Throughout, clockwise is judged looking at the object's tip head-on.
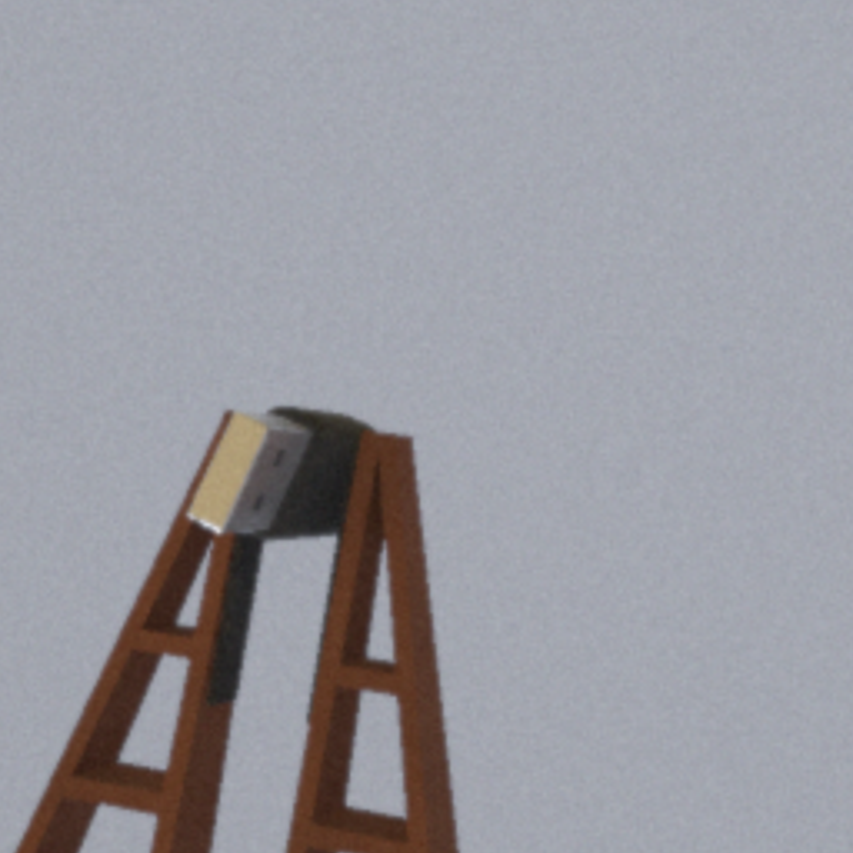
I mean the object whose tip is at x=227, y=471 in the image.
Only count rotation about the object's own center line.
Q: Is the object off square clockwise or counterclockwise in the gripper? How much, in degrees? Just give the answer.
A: Clockwise, 16 deg
